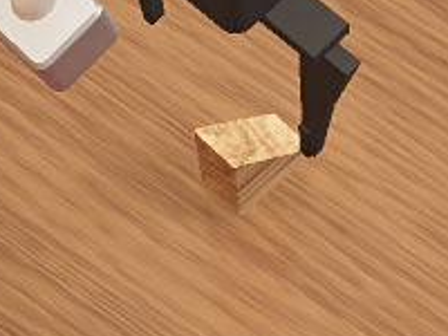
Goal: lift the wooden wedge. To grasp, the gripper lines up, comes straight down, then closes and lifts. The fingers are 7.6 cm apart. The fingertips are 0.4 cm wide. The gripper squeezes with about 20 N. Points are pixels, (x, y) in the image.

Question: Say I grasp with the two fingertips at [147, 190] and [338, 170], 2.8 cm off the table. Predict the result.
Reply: It slips out as the fingers close.
